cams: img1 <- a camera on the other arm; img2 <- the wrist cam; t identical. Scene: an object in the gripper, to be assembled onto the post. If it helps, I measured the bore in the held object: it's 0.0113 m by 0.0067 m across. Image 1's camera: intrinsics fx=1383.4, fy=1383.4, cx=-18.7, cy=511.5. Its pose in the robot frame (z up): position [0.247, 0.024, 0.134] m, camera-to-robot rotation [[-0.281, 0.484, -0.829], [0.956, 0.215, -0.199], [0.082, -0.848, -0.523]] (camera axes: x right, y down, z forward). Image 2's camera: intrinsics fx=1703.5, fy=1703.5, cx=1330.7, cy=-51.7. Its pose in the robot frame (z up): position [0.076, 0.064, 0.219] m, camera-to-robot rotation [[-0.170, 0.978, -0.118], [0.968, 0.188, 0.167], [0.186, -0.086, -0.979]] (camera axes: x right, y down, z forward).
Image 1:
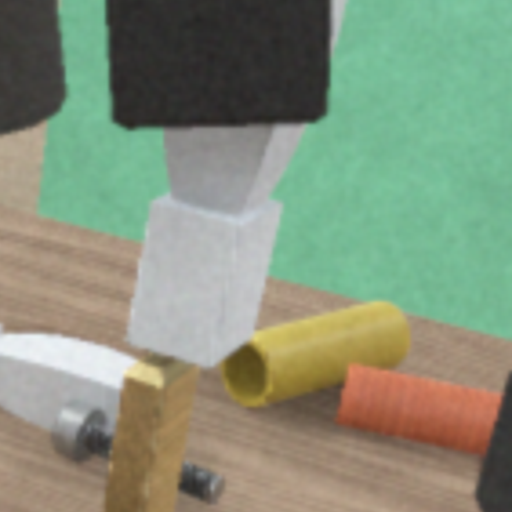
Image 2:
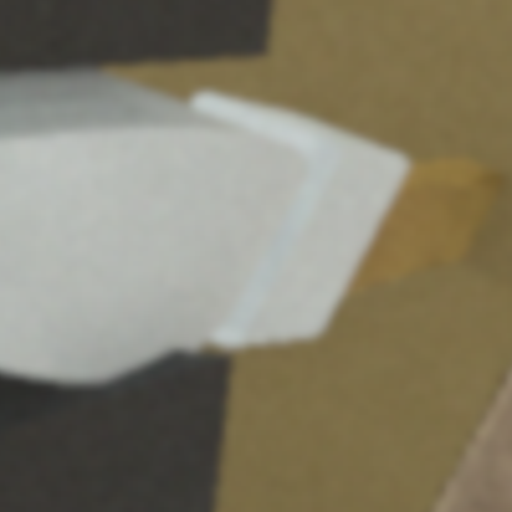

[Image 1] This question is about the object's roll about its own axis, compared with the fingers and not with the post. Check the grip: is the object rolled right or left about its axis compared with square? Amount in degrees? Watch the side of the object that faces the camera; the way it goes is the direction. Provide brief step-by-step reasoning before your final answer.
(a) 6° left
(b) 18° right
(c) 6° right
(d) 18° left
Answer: Across its leading end, its midline runs from (148, 328) to (232, 353)
Square in the fingers, that would run from (144, 332) to (235, 349)
So it's rolled about 18° left
So: d
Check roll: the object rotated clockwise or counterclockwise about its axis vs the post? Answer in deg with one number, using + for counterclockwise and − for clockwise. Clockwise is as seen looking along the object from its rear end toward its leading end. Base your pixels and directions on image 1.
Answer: 4
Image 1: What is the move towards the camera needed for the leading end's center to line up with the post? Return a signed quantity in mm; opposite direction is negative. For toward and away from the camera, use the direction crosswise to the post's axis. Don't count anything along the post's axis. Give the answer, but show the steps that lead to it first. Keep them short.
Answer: Image 1: leading end at (189, 341), post at (164, 355)
Image 2: leading end at (300, 223), post at (268, 246)
Let g be the gap along the axis, d the offset away from image 1's camera, and s the offset to the right in image 1
s ≈ 2.6 mm
In image 1 it looks 2.1 mm out along the axis: 0.91 g + 0.41 d = 2.1
In image 2 it looks -1.3 mm across the axis (down is positive): -0.96 d + 0.27 s = -1.3
Solving: g = 1.4 mm, d = 2.1 mm
So: 2.1
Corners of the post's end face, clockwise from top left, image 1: (135, 361), (166, 340), (192, 348), (162, 371)
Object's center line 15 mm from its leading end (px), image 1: (216, 216)
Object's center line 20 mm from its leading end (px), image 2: (197, 217)
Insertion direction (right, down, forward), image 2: [-0.19, 0.09, 0.98]
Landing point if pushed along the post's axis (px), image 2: (307, 222)
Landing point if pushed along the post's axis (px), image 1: (188, 351)
